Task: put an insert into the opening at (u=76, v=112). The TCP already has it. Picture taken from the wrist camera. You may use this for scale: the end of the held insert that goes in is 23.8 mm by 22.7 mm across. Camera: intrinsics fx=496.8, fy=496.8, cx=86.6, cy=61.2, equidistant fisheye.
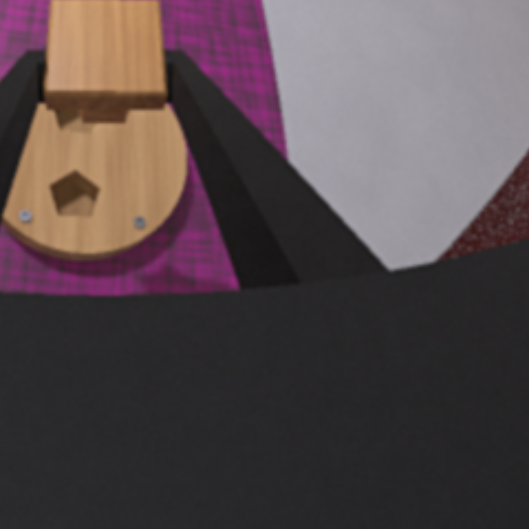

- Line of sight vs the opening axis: 29°
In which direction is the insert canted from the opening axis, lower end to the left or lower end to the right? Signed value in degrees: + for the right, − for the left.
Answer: 8
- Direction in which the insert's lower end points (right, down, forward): [0.02, 0.54, 0.84]
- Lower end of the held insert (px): (103, 98)
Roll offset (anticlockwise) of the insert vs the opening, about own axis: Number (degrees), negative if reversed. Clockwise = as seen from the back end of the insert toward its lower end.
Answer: 0
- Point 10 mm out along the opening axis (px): (79, 103)
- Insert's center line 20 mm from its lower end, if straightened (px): (114, 68)
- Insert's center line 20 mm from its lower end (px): (104, 69)
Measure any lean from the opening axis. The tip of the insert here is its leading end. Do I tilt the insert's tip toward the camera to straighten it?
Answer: Yes.
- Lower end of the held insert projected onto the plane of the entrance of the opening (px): (75, 180)
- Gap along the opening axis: 0.0854 m
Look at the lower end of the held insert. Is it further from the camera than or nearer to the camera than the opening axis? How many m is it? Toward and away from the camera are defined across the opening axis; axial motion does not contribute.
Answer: 0.0386 m nearer
